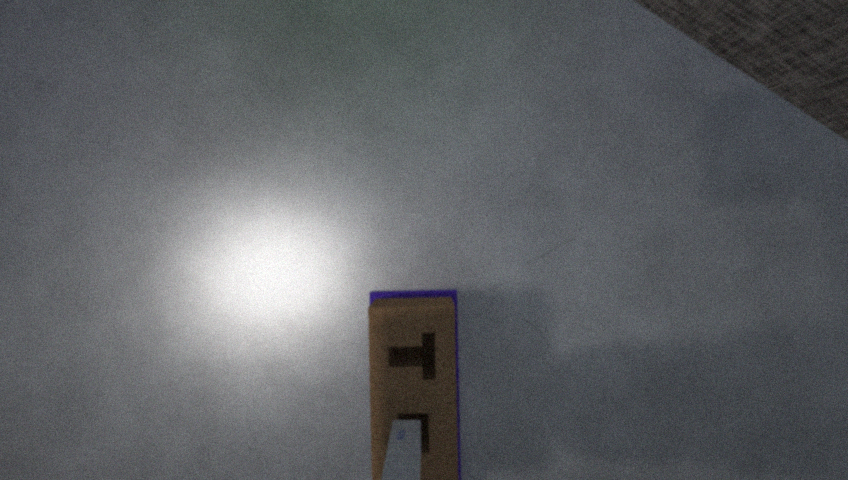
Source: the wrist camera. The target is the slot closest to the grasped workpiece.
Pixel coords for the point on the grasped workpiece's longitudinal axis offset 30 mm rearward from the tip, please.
(402, 474)

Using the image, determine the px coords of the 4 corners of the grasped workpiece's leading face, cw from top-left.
(392, 419), (420, 419), (420, 457), (393, 456)

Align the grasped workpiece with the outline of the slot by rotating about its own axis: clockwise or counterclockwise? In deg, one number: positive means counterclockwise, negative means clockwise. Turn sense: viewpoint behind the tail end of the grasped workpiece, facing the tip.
1

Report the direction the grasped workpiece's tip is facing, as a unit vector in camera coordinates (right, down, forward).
[0.01, 0.00, 1.00]

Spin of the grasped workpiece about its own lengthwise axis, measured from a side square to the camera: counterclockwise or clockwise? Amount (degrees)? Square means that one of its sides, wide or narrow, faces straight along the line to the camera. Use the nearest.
Counterclockwise, 6 degrees

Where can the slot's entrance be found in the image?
(413, 434)

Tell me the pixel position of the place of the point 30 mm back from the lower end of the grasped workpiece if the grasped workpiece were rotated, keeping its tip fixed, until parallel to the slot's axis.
(403, 474)

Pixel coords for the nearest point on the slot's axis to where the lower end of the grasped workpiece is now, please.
(413, 439)

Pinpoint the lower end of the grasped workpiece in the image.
(406, 438)
